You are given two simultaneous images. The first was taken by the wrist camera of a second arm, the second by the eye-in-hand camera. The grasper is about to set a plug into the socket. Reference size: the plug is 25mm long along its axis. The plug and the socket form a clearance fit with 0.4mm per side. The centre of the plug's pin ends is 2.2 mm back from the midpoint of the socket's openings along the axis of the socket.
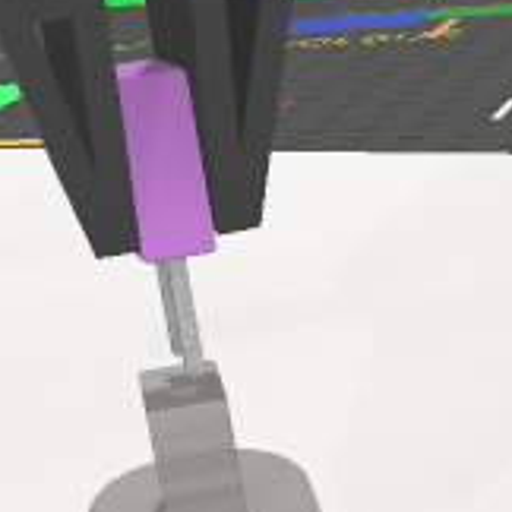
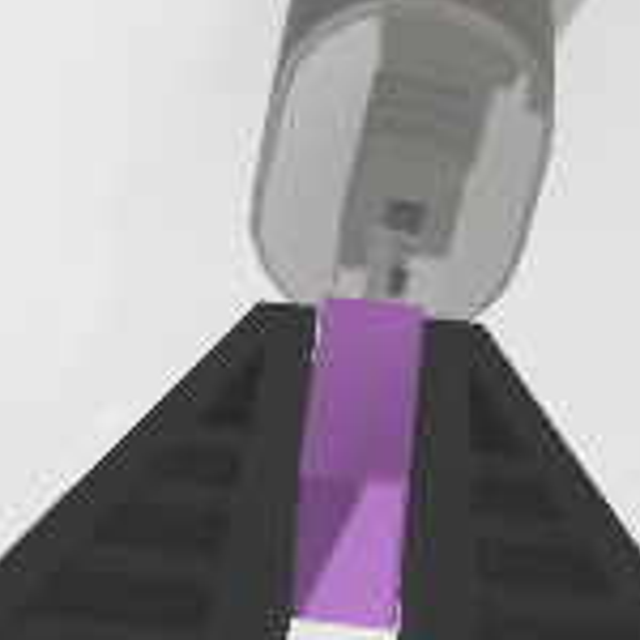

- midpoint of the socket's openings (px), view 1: [181, 384]
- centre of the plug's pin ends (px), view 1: [188, 359]
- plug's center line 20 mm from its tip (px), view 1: [145, 125]
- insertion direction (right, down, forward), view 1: [0.09, 0.91, 0.40]
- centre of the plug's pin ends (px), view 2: [379, 267]
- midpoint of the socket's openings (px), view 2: [395, 251]
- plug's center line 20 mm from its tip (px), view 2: [354, 493]
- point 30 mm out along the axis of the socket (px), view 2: [366, 579]
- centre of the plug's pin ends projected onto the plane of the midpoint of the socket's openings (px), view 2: [381, 248]
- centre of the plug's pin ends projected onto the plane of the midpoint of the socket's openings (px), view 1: [192, 383]
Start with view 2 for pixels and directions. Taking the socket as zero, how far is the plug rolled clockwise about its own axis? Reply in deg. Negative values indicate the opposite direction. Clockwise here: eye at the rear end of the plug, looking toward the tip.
-8
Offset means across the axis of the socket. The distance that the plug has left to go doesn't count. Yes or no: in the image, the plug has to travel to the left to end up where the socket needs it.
No
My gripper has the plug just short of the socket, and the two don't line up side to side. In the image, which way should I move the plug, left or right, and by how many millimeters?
Right, 1.0 mm
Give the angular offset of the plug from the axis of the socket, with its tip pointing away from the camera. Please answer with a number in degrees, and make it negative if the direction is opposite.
-3
